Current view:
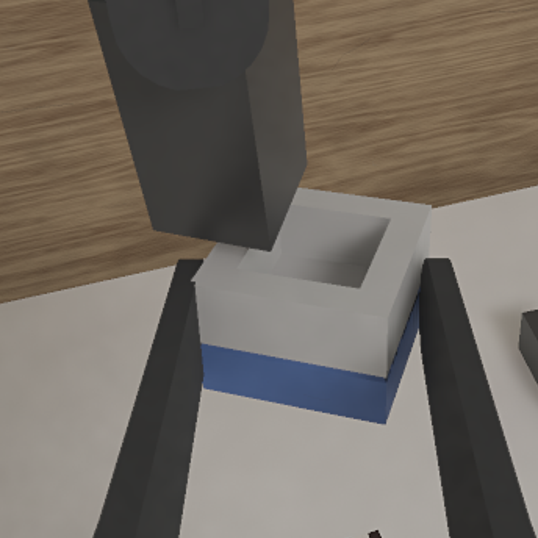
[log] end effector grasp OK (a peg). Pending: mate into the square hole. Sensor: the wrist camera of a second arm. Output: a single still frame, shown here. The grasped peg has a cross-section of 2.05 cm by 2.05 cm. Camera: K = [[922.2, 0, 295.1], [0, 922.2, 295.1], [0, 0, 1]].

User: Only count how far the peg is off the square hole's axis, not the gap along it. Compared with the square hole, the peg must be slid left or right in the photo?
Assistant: Right
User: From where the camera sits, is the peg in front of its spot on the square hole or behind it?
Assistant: behind
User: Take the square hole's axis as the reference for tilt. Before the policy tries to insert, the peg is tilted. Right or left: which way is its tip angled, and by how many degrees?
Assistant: Right, 2 degrees
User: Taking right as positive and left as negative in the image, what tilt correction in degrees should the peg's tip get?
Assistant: -2°
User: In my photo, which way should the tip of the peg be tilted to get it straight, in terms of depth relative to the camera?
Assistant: Toward the camera
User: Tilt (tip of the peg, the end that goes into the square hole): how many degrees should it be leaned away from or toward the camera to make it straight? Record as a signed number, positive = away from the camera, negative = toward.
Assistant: -14°
